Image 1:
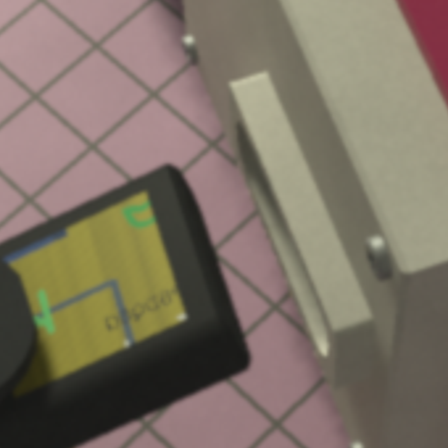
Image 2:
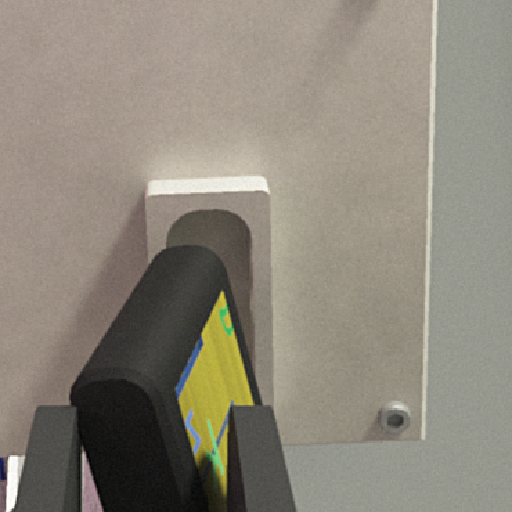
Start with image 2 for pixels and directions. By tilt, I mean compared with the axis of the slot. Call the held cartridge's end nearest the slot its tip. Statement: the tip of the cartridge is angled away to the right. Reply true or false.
true
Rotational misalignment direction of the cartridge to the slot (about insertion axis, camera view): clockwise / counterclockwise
counterclockwise
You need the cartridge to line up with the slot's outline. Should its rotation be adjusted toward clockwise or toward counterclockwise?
It should be adjusted toward clockwise.
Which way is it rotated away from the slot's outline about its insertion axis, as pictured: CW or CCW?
CCW
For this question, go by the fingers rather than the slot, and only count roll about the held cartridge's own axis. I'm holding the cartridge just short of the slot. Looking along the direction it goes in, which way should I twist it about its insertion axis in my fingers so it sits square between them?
Clockwise
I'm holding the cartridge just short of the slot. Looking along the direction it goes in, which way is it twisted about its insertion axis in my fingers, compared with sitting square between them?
Counterclockwise
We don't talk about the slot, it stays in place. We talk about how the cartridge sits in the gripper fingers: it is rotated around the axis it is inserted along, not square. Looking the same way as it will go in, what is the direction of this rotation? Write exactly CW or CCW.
CCW
